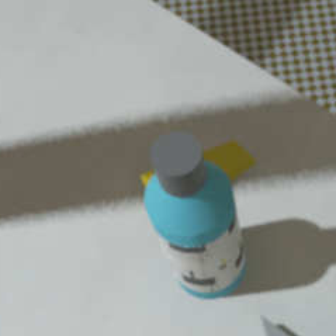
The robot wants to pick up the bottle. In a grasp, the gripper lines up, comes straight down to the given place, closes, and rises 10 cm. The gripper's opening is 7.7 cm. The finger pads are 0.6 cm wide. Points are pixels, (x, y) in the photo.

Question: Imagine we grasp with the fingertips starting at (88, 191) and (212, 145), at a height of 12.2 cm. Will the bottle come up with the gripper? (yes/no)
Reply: no
